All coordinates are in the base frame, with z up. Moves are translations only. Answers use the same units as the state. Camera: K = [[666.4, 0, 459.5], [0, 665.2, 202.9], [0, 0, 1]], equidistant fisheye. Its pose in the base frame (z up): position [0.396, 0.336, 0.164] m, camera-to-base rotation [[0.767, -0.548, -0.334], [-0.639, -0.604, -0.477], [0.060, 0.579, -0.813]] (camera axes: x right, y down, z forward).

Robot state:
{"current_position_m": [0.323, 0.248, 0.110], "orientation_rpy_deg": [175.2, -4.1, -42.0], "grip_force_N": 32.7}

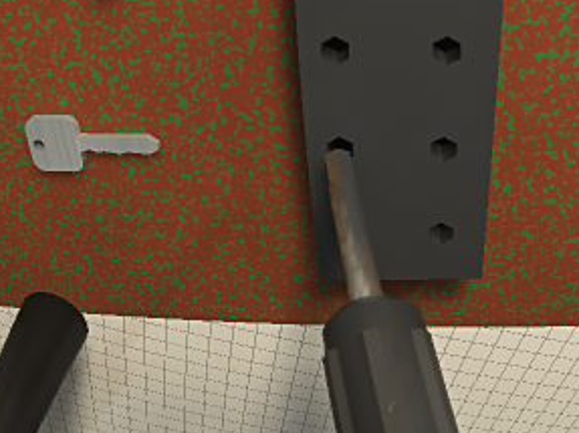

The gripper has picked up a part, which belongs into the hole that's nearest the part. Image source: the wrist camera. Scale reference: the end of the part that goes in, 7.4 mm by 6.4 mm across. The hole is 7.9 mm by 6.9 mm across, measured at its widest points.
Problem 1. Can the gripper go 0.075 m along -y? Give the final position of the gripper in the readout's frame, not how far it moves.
[0.323, 0.173, 0.110]

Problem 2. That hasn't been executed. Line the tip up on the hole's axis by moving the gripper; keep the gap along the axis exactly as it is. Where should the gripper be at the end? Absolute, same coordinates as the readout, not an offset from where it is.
[0.324, 0.248, 0.110]
